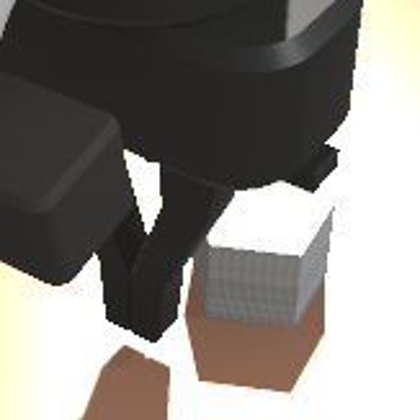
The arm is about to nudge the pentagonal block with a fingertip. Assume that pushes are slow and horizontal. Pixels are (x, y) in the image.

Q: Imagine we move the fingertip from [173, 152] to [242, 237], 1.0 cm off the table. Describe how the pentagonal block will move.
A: It slides along with almost no turn.
